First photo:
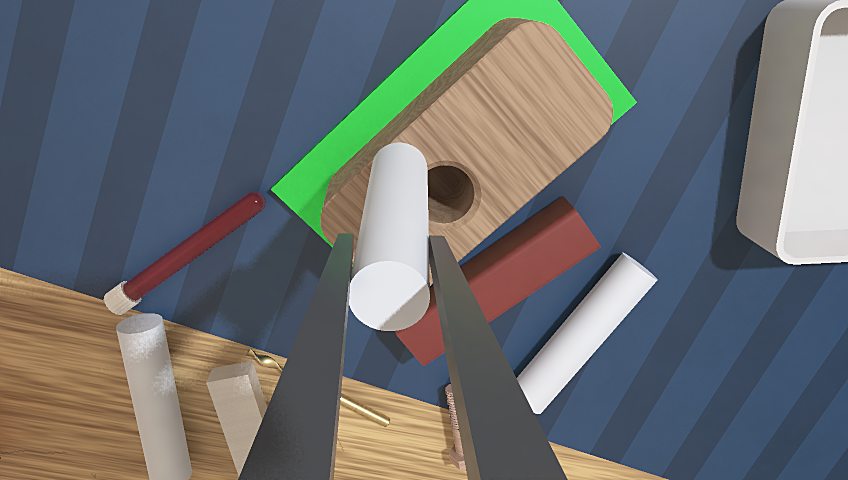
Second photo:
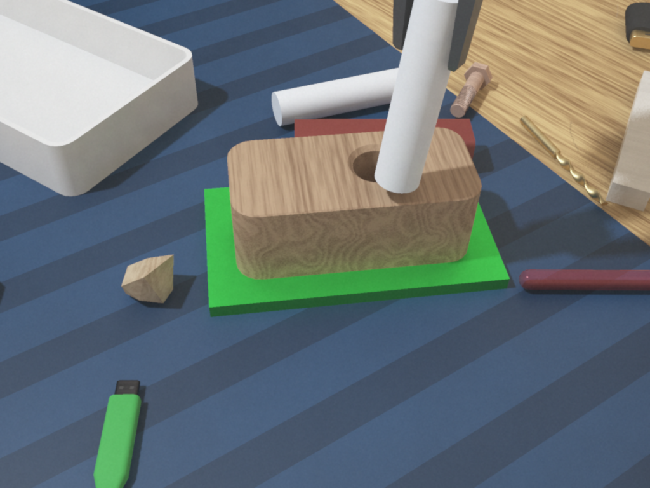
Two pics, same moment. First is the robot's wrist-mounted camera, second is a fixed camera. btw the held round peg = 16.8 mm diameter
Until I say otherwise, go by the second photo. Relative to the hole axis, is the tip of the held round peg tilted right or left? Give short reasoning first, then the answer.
Tip at (397, 178)
50 mm back along its center line: (427, 57)
If it were straight, that would be at (410, 60)
The difference has a component of 16.8 px right
At about 3.12 px/mm, that's 16.8 / 3.12 = 5.4 mm
Its back end leans asin(5.4 / 50) = 6° that way, so its tip points left
Answer: Left

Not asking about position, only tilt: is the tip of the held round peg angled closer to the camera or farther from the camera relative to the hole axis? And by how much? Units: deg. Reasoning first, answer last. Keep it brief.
If it were straight, the held round peg would be seen about 49° from end-on
It's seen about 54° from end-on
Its back end leans 54 - 49 = 5° farther from the camera, so its tip points closer to the camera
Answer: 5° closer

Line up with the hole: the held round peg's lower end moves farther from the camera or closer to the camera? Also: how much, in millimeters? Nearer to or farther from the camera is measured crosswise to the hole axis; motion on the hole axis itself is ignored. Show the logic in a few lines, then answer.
The second photo: tip at (397, 178), hole at (377, 162)
The first photo: tip at (399, 169), hole at (444, 196)
Let g be the gap along the axis, d the offset away from the second photo's camera, and s the offset to the right in the second photo
s ≈ 7.8 mm
In the second photo it looks -5.2 mm out along the axis: 0.77 g + 0.64 d - 0.01 s = -5.2
In the first photo it looks -12.2 mm out along the axis: 0.3 g + 0.94 d + 0.15 s = -12.2
Solving: g = 7.0 mm, d = -16.5 mm
Answer: 16.5 mm farther
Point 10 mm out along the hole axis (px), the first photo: (448, 205)
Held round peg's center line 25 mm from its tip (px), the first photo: (396, 202)
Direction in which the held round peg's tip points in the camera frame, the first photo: [0.00, -0.45, 0.89]
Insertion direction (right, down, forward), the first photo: [-0.07, -0.35, 0.93]
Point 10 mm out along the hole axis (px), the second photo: (379, 142)
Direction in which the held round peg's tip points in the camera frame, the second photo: [-0.13, 0.73, 0.67]
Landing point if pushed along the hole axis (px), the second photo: (395, 192)
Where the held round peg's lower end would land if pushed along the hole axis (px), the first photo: (398, 163)

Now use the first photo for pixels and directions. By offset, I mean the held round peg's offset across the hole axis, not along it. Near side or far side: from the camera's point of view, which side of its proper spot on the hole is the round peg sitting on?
Near side

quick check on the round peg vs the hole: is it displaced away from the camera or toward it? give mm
toward the camera, 14.0 mm

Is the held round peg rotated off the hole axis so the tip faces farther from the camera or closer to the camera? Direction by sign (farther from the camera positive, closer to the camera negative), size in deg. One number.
-6

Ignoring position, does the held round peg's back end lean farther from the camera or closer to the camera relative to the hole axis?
Farther
